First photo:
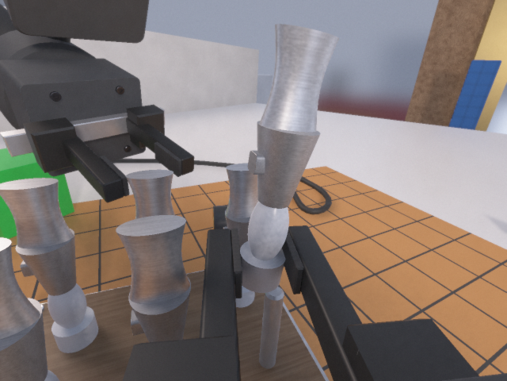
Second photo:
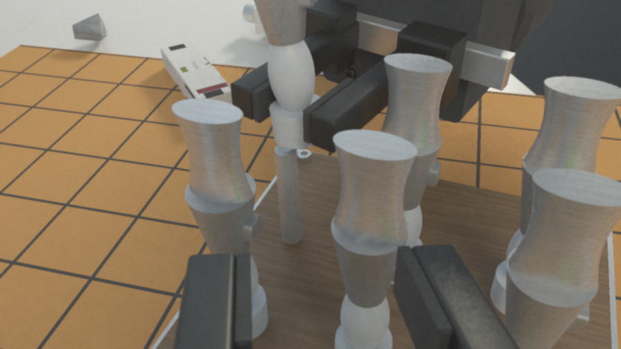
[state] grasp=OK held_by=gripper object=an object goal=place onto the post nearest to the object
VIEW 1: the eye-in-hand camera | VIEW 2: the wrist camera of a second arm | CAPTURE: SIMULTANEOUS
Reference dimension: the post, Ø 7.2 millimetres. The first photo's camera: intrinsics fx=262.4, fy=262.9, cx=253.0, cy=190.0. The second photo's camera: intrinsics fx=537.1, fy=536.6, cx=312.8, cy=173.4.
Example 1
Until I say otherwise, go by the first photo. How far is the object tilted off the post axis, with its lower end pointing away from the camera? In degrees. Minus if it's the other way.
-2
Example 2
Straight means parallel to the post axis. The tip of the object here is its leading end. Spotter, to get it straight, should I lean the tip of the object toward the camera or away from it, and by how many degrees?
Away from the camera, 2°
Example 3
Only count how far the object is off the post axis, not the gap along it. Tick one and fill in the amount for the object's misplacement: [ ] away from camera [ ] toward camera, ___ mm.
Toward camera, 1.2 mm
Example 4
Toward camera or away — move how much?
1.2 mm away from the camera.
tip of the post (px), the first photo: (274, 290)
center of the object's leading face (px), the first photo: (258, 276)
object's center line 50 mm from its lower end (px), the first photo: (285, 141)
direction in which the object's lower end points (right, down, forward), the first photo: [-0.15, 0.91, 0.40]
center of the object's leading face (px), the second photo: (300, 135)
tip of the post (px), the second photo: (285, 146)
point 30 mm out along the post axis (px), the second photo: (279, 61)
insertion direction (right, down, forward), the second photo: [0.03, 0.79, 0.62]
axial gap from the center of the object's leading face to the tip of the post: 0.70 cm
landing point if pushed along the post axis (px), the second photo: (301, 154)
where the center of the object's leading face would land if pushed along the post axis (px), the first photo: (257, 291)
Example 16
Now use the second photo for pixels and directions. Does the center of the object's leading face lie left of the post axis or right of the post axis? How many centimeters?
right, 0.50 cm
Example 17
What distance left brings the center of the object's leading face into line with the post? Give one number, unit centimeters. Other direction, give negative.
+0.50
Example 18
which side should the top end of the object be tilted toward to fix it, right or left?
right
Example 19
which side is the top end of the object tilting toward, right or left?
left
